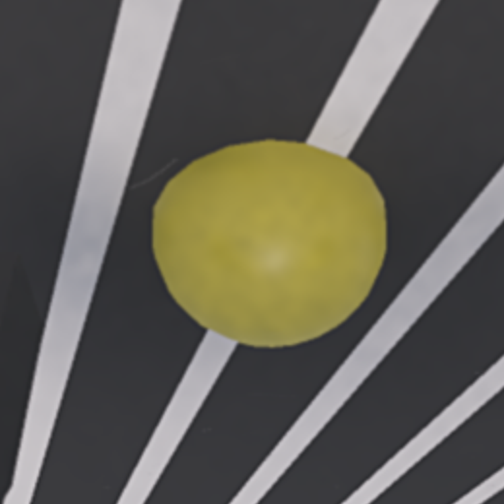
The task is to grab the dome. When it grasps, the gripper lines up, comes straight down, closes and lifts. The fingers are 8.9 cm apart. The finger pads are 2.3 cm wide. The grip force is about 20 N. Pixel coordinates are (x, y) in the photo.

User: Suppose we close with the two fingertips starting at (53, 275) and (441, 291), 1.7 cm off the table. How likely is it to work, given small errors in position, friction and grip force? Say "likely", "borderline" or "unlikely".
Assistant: borderline
